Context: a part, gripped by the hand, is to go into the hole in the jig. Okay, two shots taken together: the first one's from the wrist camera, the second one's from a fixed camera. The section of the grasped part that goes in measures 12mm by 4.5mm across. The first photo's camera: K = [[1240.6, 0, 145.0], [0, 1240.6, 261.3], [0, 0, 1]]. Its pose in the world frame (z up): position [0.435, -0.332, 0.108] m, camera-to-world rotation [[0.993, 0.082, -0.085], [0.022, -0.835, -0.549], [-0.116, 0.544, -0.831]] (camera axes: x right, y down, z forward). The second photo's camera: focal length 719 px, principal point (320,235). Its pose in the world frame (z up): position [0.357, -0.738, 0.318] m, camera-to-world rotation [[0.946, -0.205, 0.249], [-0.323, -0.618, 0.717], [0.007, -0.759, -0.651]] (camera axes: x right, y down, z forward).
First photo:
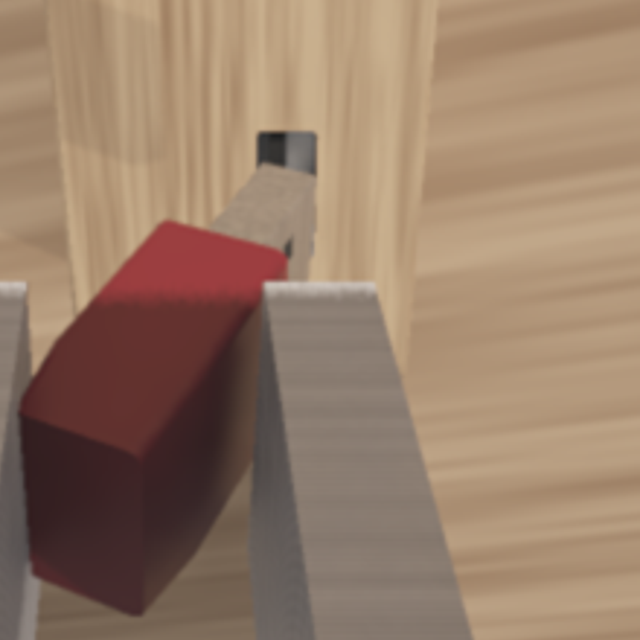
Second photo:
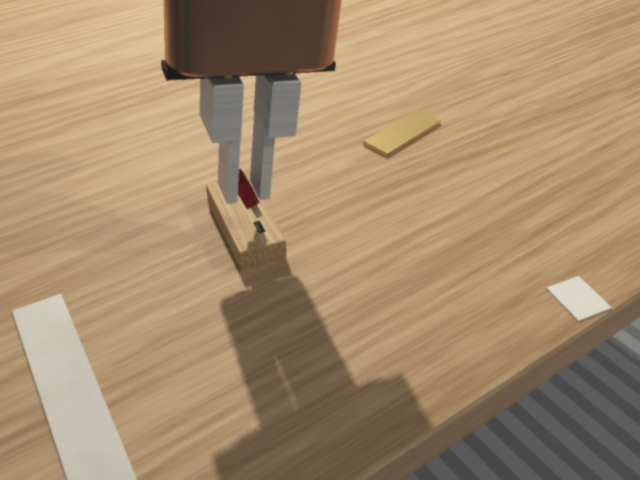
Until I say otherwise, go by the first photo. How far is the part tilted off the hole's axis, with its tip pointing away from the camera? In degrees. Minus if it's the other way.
-2
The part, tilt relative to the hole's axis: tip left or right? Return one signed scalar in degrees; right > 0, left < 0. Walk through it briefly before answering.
Tip at (285,234)
30 mm back along its center line: (99,488)
If it were straight, that would be at (273,511)
The difference has a component of 177.4 px left
At about 17.17 px/mm, that's 177.4 / 17.17 = 10.3 mm
Its tail end leans asin(10.3 / 30) = 20° that way, so its tip points right
So: 20
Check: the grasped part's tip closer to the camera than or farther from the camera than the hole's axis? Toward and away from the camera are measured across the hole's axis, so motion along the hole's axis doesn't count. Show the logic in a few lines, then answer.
The first photo: tip at (285,234), hole at (286,196)
The second photo: tip at (257,211), hole at (259,226)
Let g be the gap along the axis, d the offset away from the first photo's camera, and s the offset to the right in the first photo
s ≈ 0.1 mm
In the first photo it looks 2.9 mm out along the axis: 0.5 g + 0.87 d = 2.9
In the second photo it looks 9.9 mm out along the axis: 0.77 g - 0.62 d + 0.17 s = 9.9
Solving: g = 10.6 mm, d = -2.8 mm
So: Closer
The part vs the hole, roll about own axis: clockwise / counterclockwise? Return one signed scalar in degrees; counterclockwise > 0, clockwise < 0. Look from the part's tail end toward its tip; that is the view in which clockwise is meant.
-3
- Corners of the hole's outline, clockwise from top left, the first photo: (256,130), (318,130), (314,259), (256,257)
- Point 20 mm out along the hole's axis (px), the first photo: (280,335)
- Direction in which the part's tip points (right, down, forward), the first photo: [0.45, -0.52, 0.73]
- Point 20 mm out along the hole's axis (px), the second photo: (257,202)
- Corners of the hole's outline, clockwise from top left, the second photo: (252,222), (259,220), (266,231), (258,233)
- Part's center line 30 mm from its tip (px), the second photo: (239,180)
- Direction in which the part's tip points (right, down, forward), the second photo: [0.30, 0.61, 0.73]
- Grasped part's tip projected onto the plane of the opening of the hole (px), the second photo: (258,224)
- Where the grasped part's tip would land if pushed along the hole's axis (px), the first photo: (288,168)
